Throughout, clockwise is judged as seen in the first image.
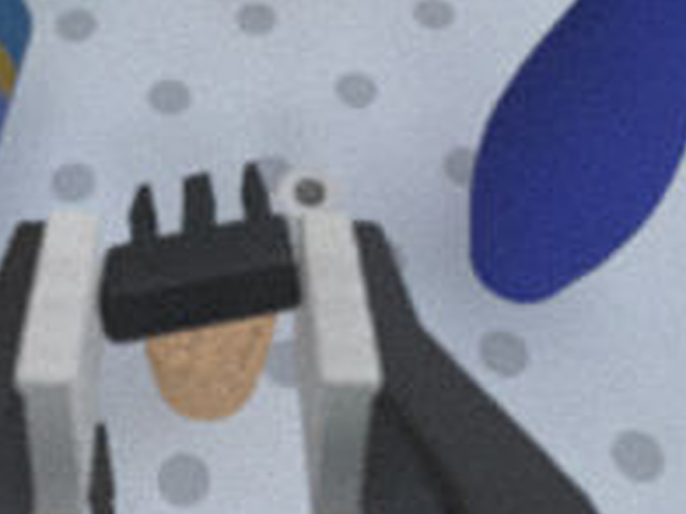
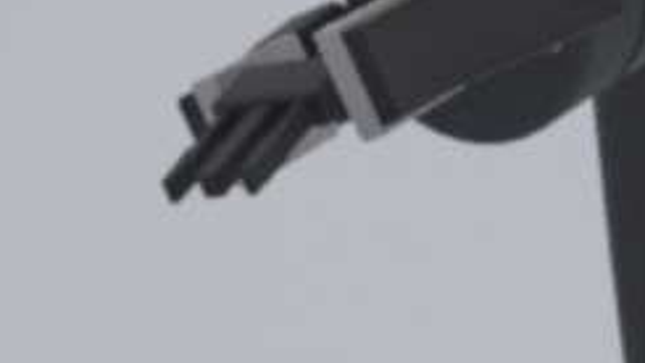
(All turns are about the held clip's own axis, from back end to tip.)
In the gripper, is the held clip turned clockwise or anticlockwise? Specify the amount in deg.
Anticlockwise, 12.5°

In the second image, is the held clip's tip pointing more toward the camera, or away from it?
Toward
